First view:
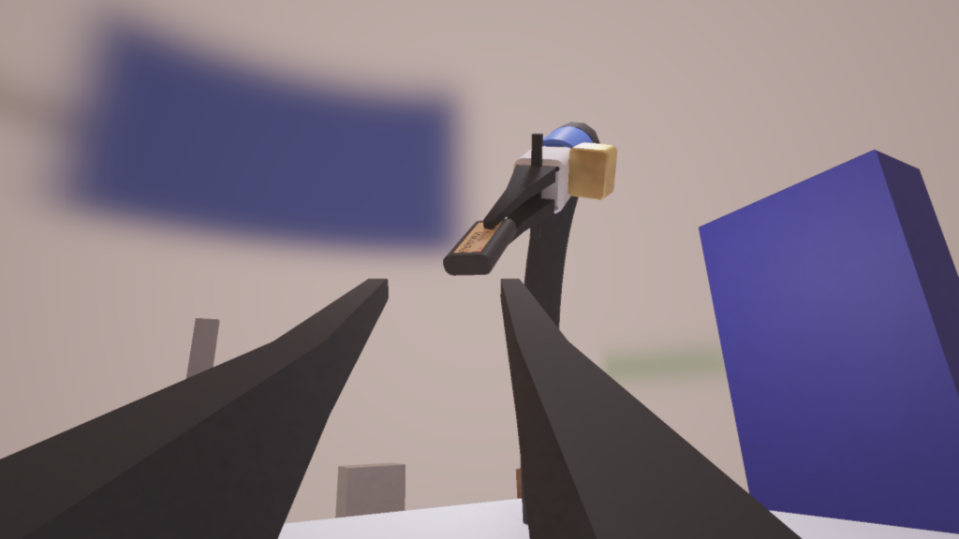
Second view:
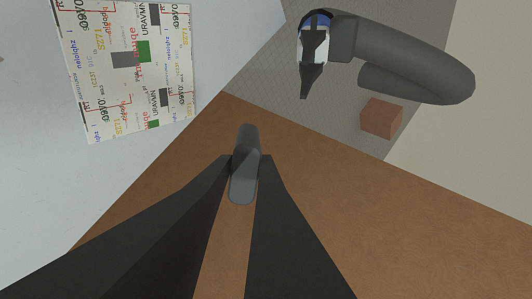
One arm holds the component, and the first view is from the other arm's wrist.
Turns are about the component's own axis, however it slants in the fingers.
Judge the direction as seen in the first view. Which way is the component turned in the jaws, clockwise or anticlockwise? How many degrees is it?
Anticlockwise, 9°
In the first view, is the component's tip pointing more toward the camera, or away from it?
Toward
